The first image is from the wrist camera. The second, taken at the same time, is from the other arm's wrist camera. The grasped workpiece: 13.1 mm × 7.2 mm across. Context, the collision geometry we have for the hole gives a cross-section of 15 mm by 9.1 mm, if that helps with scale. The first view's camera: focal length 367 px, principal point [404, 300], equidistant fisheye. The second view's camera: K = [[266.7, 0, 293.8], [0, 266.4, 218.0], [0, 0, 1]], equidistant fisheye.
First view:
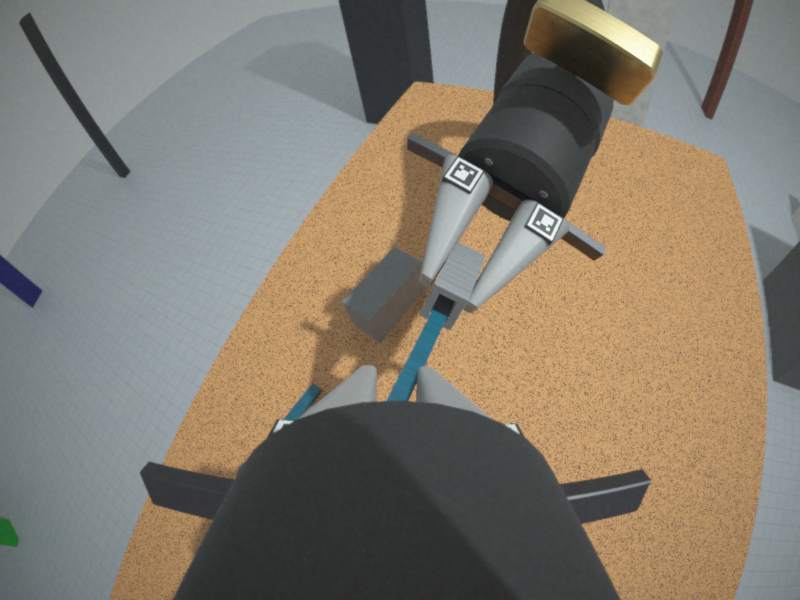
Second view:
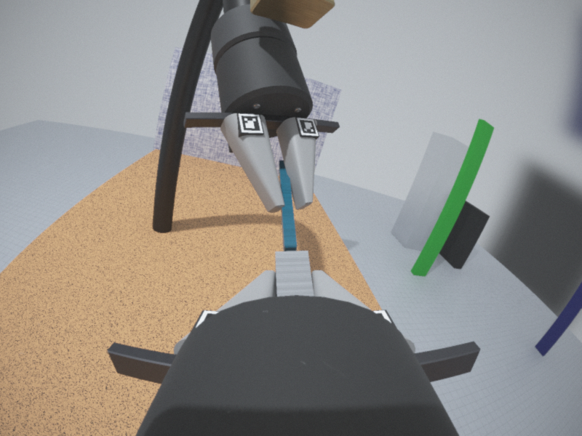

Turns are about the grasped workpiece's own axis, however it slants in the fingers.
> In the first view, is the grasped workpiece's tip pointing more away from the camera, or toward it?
Away
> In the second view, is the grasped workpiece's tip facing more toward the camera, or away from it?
Toward
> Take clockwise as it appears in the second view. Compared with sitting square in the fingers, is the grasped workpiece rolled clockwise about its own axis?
No
